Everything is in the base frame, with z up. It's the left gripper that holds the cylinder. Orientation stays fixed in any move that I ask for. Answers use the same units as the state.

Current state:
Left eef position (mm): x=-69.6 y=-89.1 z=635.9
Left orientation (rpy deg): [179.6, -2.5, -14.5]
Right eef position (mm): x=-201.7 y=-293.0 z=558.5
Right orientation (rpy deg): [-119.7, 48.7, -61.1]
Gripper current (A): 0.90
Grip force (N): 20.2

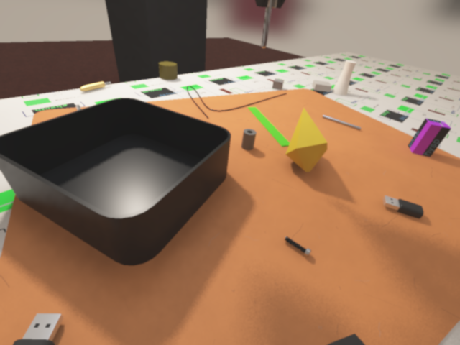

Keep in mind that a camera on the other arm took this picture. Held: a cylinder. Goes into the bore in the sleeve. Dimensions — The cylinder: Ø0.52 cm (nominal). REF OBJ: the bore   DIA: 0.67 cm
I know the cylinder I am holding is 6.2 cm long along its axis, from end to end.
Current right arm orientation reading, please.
[-119.7, 48.7, -61.1]

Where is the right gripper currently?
x=-201.7 y=-293.0 z=558.5
